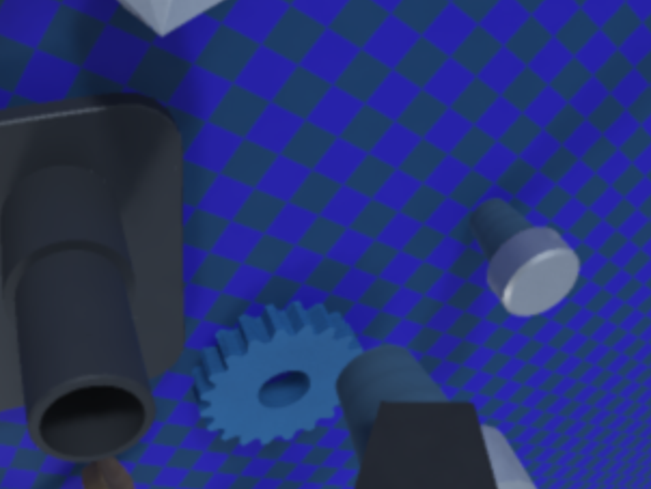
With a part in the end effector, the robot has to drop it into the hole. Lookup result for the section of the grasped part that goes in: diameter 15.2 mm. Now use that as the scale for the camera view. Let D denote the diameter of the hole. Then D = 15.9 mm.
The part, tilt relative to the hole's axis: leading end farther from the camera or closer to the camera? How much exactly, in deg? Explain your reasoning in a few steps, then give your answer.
If it were straight, the part would be seen about 55° from end-on
It's seen about 55° from end-on
Its rear end leans 55 - 55 = 0°
So: 0°
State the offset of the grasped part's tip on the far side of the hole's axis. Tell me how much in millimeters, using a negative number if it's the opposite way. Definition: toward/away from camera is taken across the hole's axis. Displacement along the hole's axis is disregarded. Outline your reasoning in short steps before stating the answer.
Leading end at (374, 374), hole at (92, 422)
Gap along the axis ≈ 9.6 mm
Pushed straight in, it lands at (349, 327)
Its miss has a component of 0.9 px closer to the camera
Scale that way ≈ 4.45 px/mm
Offset = 0.9 / 4.45 = 0.2 mm
So: -0.2
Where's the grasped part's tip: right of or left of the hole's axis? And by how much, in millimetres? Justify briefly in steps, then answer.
Leading end at (374, 374), hole at (92, 422)
Gap along the axis ≈ 9.6 mm
Pushed straight in, it lands at (349, 327)
Its miss has a component of 276.9 px right
Scale that way ≈ 6.91 px/mm
Offset = 276.9 / 6.91 = 40.1 mm
So: Right, 40.1 mm
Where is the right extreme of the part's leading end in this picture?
(412, 360)
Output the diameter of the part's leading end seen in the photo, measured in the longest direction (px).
84 px
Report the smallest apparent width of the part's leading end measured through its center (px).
48 px
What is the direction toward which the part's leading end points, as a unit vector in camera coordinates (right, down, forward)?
[-0.42, -0.73, 0.54]
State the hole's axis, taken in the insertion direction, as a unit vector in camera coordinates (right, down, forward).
[-0.42, -0.73, 0.54]
